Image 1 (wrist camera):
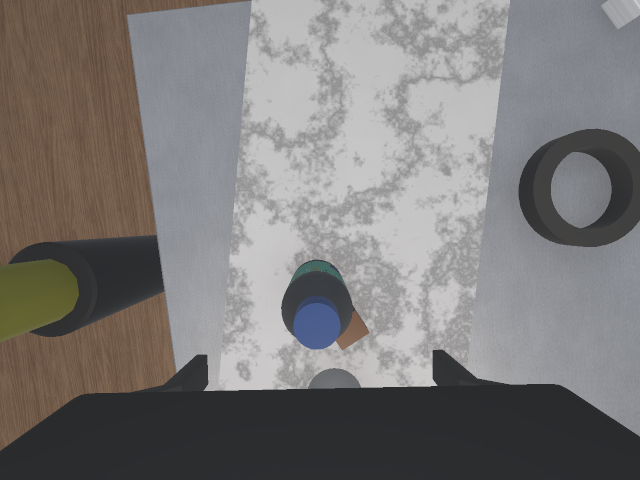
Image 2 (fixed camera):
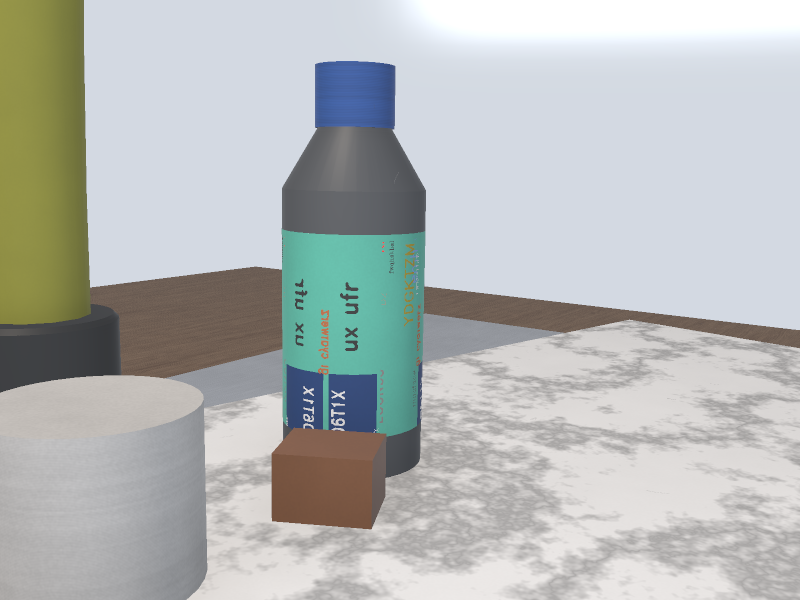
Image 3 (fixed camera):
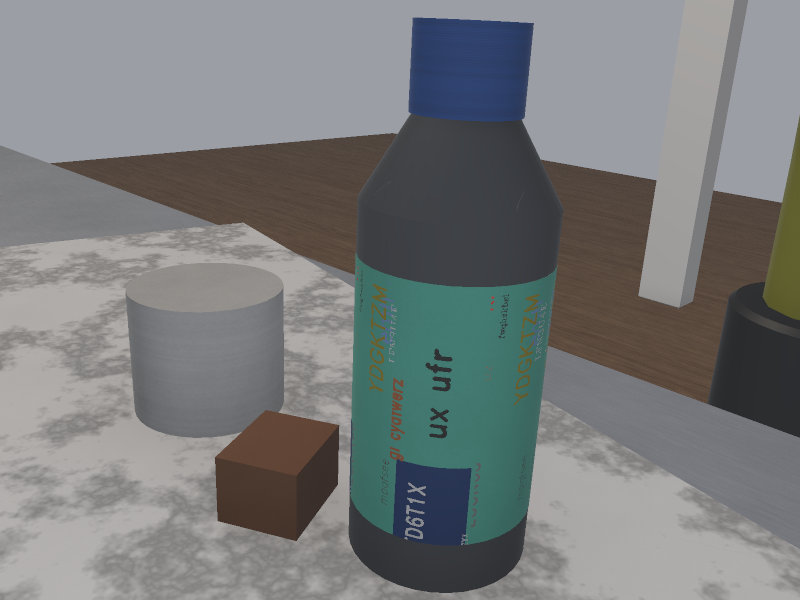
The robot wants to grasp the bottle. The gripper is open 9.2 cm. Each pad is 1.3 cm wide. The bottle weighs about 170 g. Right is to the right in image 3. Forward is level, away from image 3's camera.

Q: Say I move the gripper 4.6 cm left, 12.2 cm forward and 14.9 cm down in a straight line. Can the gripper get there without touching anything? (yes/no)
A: yes
